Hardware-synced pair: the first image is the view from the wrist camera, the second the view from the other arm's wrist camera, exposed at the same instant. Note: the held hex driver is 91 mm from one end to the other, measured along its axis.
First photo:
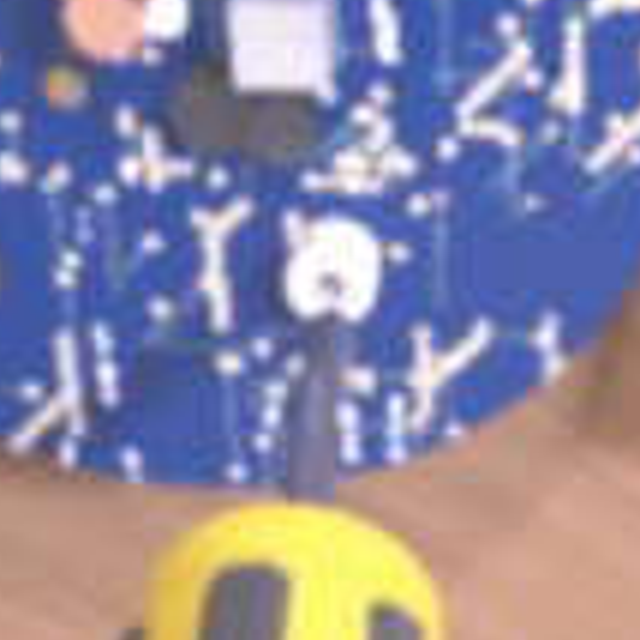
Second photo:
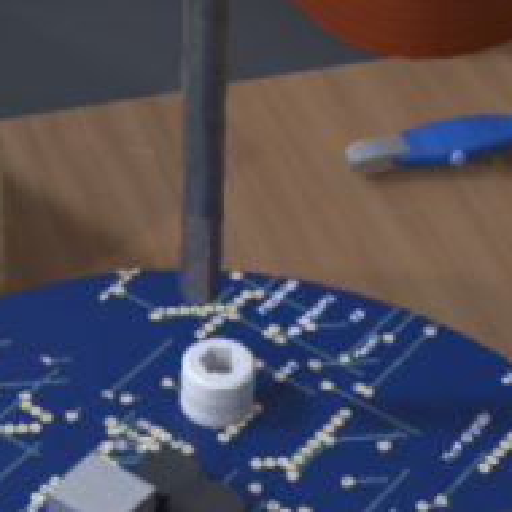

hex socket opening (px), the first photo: [328, 290]
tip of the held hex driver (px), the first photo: [329, 323]
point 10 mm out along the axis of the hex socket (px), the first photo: [312, 350]
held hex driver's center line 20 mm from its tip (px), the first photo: [311, 467]
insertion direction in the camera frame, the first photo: [0.01, -0.60, 0.80]
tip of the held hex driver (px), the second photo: [199, 294]
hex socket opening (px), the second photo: [219, 360]
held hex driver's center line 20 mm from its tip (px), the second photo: [204, 110]
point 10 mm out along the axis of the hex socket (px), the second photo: [225, 282]
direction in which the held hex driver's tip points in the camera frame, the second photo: [0.07, 0.76, 0.64]
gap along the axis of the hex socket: 9.1 mm
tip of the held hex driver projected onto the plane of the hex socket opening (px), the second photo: [195, 365]
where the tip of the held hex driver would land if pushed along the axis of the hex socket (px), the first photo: [344, 268]
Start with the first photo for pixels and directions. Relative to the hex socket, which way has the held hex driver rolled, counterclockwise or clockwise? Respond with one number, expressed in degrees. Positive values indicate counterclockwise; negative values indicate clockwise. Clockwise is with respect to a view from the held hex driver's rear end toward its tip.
0
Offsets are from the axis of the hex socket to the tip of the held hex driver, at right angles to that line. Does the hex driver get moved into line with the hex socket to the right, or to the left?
left
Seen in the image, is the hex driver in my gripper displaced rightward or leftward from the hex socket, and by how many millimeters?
Rightward, 0.8 mm
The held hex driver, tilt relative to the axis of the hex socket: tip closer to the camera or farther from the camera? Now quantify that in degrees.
1° closer
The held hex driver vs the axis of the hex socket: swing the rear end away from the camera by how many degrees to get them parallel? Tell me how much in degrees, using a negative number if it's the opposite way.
-1
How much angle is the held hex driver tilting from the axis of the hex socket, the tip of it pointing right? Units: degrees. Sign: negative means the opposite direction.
-4
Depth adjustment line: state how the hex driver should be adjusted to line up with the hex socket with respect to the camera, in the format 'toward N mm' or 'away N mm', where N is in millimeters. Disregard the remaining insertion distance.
away 2.4 mm
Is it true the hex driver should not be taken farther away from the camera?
No
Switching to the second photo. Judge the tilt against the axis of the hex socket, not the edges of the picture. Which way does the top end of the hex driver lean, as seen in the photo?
Left
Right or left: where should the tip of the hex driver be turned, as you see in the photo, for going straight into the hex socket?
left
